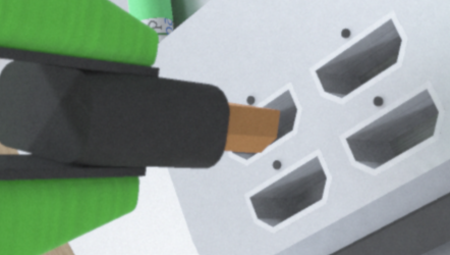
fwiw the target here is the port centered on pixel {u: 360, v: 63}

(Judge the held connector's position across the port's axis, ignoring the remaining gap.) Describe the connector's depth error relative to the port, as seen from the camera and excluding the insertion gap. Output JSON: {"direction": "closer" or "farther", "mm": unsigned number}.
{"direction": "farther", "mm": 6.0}
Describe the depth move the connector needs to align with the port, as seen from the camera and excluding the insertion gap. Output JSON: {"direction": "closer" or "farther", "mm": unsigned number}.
{"direction": "closer", "mm": 6.0}
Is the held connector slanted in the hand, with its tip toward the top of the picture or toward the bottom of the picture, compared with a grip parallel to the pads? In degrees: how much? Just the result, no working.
0 degrees
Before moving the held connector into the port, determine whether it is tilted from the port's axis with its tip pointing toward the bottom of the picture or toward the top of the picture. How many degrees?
0 degrees
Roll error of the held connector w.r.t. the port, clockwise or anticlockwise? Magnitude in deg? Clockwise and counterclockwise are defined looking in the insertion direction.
36 degrees clockwise
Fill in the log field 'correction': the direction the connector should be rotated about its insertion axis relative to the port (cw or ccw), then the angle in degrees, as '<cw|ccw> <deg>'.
ccw 36
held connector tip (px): [235, 125]
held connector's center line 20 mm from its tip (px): [156, 118]
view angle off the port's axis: 34 degrees
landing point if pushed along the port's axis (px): [325, 133]
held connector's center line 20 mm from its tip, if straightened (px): [156, 118]
